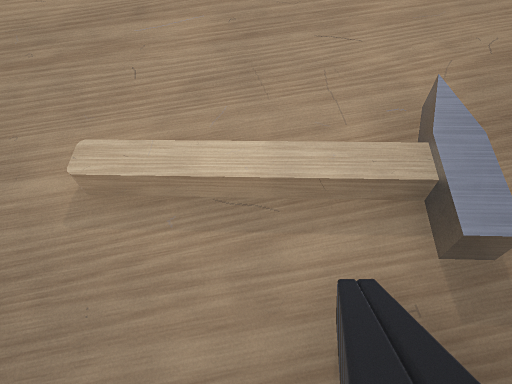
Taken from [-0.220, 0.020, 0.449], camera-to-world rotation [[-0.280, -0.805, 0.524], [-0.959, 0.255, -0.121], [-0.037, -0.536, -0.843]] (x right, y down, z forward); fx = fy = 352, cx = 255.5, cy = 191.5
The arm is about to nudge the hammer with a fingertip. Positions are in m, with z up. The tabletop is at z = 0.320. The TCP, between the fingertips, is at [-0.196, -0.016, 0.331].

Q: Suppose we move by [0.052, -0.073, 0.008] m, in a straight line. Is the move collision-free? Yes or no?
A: No

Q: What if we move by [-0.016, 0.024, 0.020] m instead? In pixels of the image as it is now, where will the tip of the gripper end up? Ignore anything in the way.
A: [306, 365]

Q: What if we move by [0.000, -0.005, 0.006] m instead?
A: [371, 287]

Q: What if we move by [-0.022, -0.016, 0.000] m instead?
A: [433, 351]
